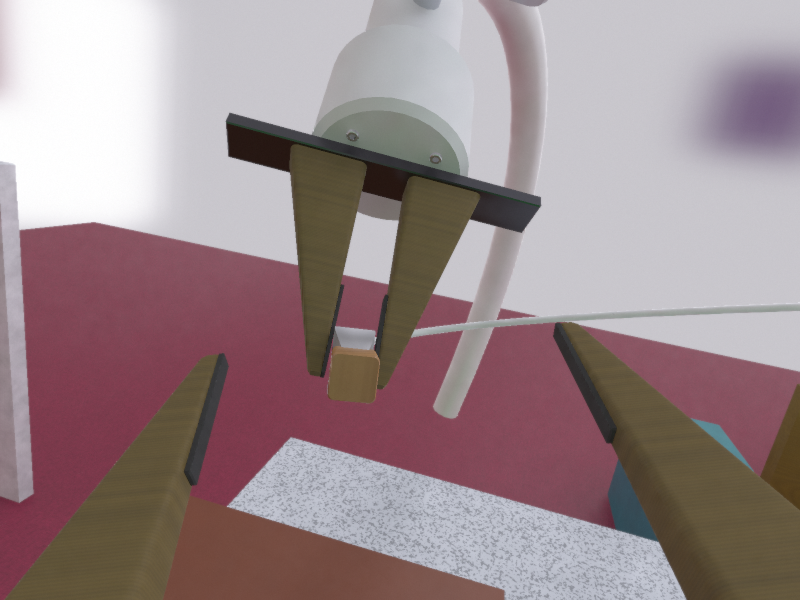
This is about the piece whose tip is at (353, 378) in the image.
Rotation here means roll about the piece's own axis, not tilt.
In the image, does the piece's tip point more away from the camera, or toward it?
toward
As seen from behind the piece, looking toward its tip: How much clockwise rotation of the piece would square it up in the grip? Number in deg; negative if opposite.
-6
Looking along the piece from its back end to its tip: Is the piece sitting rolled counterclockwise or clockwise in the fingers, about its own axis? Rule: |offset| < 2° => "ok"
clockwise
